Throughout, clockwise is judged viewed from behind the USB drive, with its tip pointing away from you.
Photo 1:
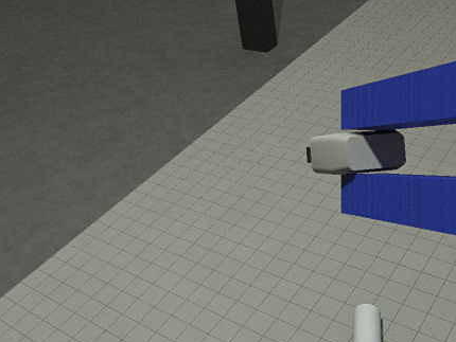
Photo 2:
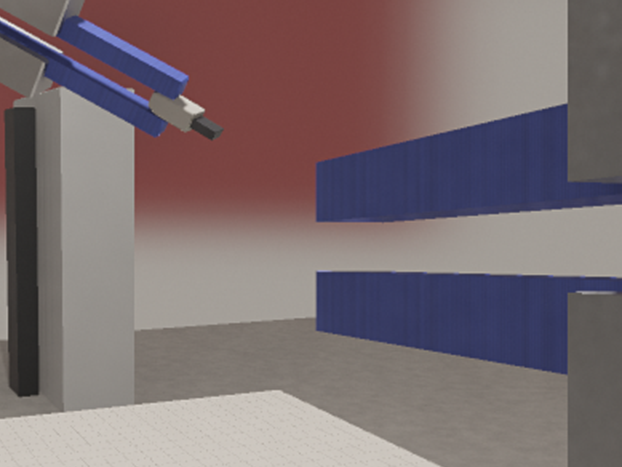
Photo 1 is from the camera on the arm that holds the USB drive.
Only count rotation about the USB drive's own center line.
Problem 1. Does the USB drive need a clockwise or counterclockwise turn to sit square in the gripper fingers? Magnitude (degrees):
clockwise, 4.8°
